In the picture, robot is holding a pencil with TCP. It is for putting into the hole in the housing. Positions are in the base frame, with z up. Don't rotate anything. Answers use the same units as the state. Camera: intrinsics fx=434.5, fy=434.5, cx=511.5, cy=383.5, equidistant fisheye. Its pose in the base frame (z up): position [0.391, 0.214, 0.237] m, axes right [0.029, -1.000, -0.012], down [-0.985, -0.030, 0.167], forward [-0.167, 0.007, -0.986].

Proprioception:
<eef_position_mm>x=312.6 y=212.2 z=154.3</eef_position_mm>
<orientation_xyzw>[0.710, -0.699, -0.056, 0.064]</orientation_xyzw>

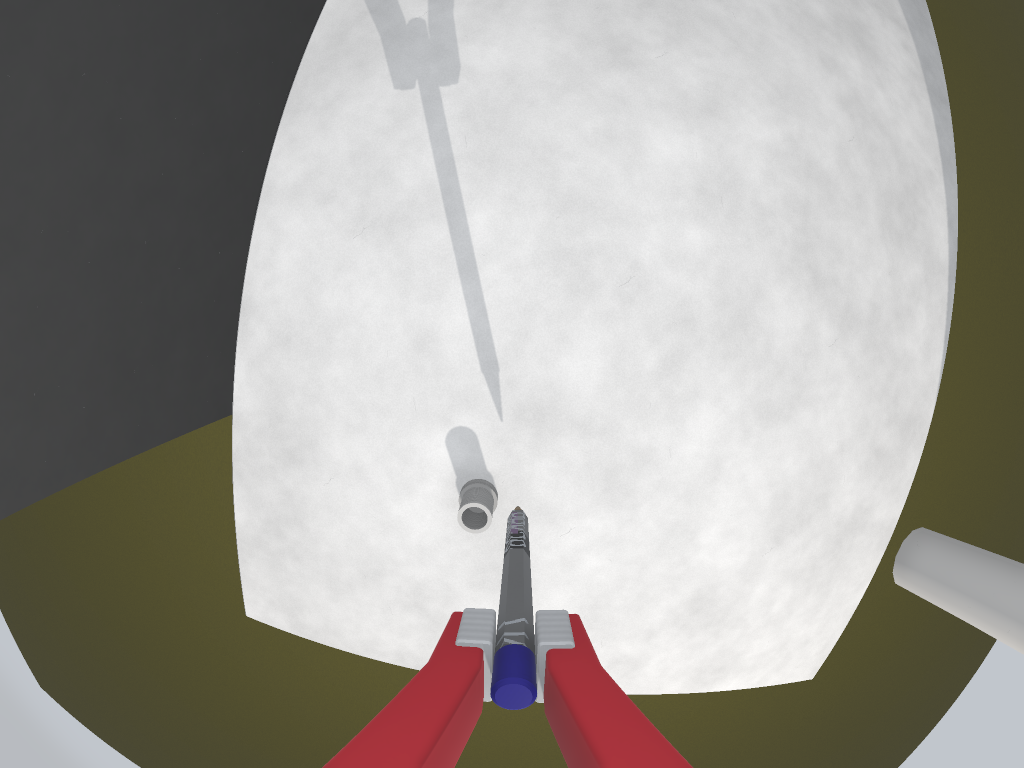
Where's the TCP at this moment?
x=312.6 y=212.2 z=154.3
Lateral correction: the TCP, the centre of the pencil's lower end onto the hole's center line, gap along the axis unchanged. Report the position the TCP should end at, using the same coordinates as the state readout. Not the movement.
x=303.1 y=235.0 z=154.3
